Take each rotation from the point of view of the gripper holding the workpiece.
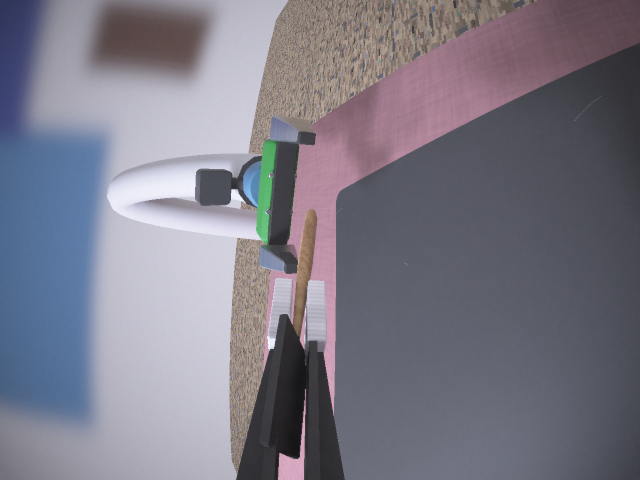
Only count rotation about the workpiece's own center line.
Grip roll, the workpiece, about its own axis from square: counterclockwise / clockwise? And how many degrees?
counterclockwise, 16 degrees
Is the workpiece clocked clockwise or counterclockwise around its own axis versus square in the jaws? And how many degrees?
counterclockwise, 16 degrees
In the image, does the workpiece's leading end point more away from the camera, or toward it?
away
